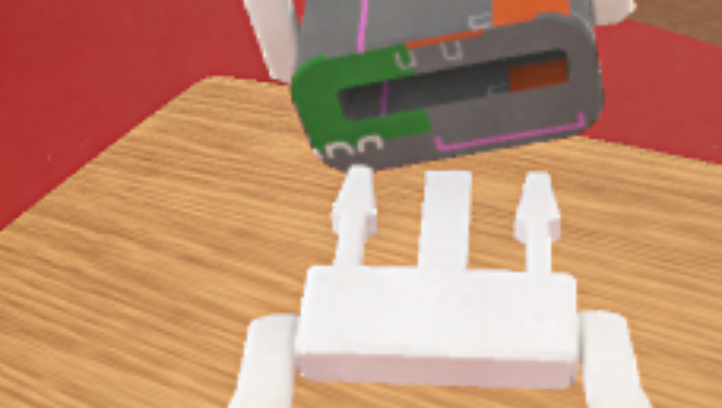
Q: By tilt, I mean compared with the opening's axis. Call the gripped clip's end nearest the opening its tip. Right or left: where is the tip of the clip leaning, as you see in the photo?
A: right

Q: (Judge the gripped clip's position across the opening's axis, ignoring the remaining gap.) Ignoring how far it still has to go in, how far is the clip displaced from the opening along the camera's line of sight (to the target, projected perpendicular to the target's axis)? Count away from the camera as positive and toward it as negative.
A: +15.0 mm

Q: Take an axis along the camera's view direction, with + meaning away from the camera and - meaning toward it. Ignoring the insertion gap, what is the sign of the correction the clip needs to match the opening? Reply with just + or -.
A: -

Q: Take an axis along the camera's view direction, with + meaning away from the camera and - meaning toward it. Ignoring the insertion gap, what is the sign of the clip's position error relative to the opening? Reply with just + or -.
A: +

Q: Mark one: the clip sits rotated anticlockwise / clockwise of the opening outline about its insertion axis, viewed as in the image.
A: clockwise

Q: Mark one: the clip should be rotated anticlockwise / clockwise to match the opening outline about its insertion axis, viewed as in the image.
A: anticlockwise

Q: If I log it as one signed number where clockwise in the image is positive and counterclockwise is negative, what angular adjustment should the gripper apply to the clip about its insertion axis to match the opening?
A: -13.1°
